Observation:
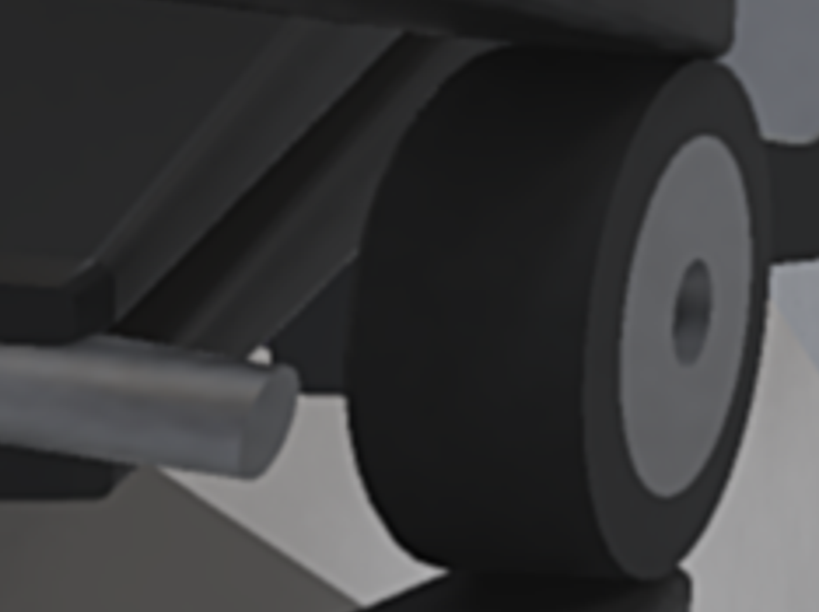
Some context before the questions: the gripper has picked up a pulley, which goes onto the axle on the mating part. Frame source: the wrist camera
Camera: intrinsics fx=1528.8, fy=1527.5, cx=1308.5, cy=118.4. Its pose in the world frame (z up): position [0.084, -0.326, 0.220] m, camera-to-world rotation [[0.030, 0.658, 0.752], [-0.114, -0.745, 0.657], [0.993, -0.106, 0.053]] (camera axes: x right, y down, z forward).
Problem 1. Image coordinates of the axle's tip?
(269, 423)

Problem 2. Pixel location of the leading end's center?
(486, 301)

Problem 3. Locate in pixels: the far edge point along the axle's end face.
(292, 424)

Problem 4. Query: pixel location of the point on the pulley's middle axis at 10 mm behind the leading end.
(653, 311)

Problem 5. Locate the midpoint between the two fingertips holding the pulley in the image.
(609, 303)

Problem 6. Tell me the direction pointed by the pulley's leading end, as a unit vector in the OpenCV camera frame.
[-1.00, -0.07, -0.05]

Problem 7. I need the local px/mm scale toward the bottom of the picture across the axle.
18.6

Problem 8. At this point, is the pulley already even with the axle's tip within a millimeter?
no

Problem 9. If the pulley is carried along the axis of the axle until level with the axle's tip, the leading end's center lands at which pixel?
(334, 273)

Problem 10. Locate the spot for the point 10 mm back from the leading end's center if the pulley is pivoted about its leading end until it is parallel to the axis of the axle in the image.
(656, 331)

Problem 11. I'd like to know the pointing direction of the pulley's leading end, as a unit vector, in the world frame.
[-0.11, 0.13, -0.99]

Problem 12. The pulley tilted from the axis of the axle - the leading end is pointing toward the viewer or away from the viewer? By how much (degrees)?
10 degrees away

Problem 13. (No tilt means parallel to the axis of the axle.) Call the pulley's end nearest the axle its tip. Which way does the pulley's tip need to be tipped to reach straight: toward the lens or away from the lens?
Toward the lens, by 10°.

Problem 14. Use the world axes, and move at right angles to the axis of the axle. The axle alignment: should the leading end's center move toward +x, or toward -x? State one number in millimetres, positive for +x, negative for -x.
2.0

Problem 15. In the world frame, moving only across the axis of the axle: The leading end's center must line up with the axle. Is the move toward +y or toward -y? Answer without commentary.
-y

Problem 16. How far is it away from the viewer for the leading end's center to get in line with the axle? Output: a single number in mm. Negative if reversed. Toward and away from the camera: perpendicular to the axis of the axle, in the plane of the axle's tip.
-2.2

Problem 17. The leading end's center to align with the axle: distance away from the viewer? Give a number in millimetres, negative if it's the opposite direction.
-2.2

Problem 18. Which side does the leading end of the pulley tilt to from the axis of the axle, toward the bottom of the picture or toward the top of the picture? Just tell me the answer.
down

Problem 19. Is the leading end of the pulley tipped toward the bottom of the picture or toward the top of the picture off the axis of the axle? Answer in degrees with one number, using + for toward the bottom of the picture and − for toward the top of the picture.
6
